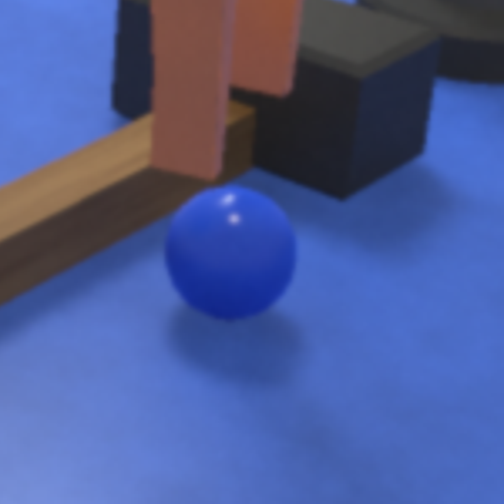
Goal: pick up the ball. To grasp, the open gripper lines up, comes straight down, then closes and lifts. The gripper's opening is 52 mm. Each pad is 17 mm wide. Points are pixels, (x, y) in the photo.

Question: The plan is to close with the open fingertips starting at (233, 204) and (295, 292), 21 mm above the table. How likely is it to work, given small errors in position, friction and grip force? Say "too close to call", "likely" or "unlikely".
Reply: likely
